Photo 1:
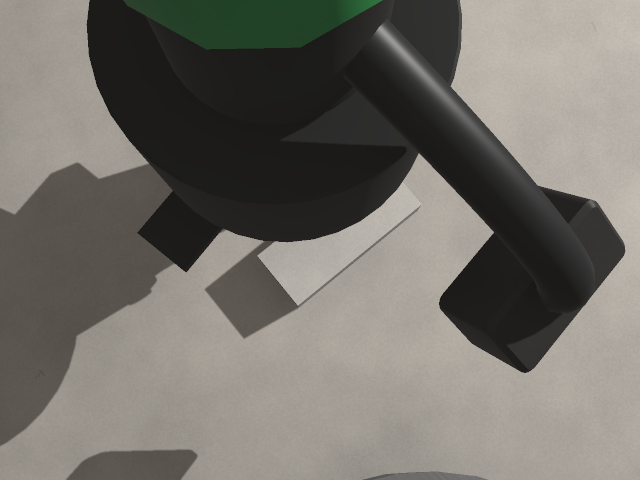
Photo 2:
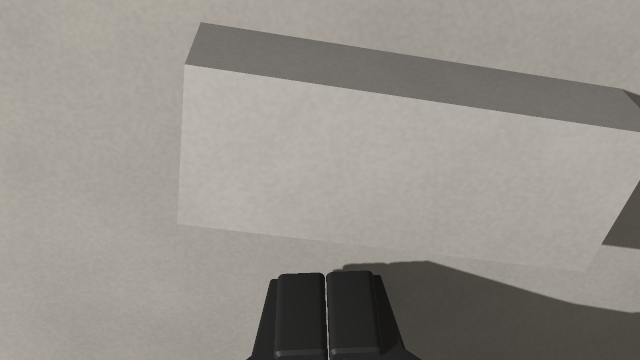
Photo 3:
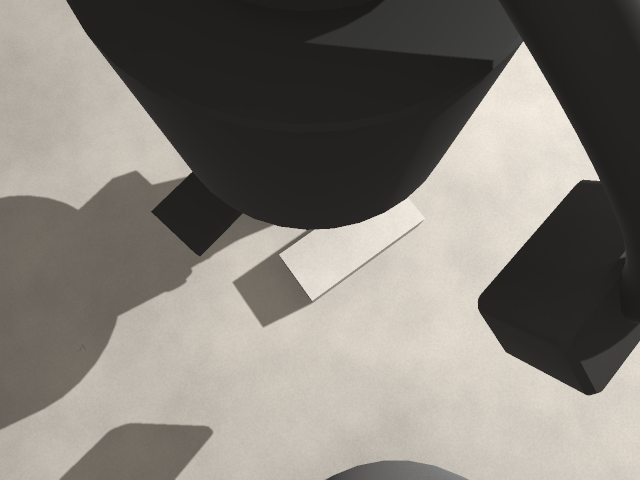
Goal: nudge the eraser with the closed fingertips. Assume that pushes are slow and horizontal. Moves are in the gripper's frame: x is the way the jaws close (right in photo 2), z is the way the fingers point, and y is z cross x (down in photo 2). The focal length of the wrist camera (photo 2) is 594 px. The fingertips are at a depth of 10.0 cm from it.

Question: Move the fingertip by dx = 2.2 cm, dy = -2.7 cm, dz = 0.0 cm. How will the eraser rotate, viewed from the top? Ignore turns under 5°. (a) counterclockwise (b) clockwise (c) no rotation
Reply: a
